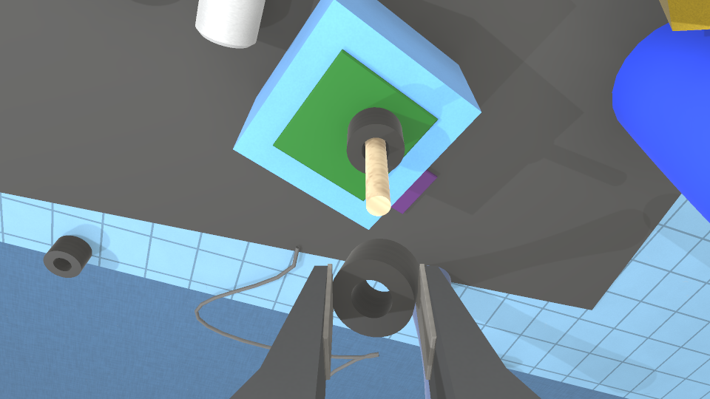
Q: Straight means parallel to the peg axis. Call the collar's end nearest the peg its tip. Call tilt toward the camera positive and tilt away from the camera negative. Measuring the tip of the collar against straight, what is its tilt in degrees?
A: -19°
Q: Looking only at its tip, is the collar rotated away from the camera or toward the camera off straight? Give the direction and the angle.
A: Away from the camera, 19°
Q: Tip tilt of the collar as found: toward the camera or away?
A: As found, the tip is tilted 19° away from the camera.
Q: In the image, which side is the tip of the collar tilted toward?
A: Right
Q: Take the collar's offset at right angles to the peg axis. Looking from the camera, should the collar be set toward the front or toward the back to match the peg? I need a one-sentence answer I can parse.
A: It should be set toward the front.
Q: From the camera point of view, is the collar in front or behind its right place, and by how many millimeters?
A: Behind, 7 mm
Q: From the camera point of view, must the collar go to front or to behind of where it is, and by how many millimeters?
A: To front, 7 mm
